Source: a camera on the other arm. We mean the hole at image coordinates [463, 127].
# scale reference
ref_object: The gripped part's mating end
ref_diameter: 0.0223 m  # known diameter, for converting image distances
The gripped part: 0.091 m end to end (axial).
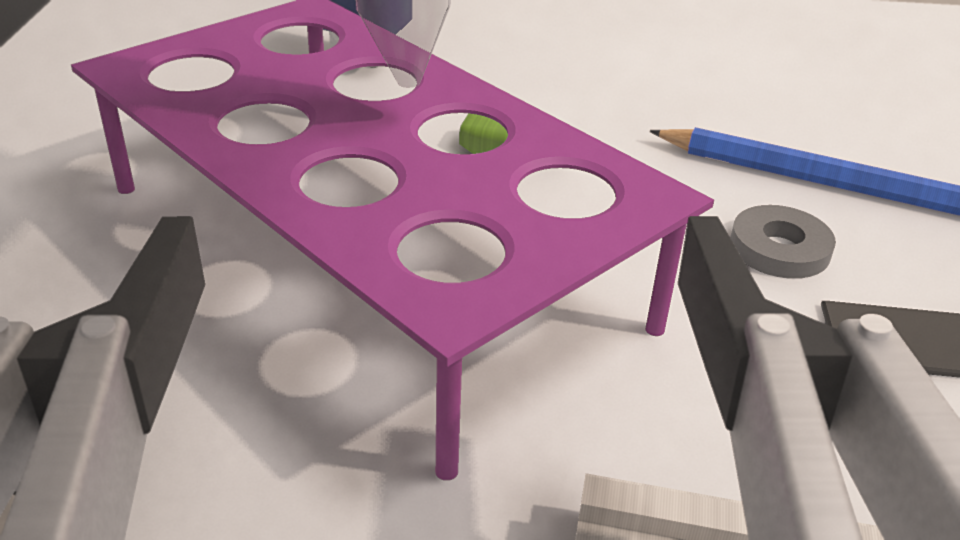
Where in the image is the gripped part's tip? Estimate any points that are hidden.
(409, 82)

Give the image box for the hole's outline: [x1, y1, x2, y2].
[417, 105, 508, 150]

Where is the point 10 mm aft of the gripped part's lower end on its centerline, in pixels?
(406, 45)

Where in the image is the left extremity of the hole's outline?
(417, 126)

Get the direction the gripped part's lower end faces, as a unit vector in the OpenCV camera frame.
[0.02, 0.79, 0.61]

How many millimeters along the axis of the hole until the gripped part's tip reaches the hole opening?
10.5 mm

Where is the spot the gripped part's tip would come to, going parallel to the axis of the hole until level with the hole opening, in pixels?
(409, 120)

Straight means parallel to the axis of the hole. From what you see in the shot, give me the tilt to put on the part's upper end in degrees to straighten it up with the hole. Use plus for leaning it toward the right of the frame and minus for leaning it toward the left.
3°

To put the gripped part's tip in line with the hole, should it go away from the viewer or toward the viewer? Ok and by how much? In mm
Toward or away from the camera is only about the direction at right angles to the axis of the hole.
3.2 mm toward

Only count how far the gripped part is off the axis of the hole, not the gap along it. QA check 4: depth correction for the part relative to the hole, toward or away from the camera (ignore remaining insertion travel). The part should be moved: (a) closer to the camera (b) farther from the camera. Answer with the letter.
a

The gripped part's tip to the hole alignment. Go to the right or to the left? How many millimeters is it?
13.6 mm right
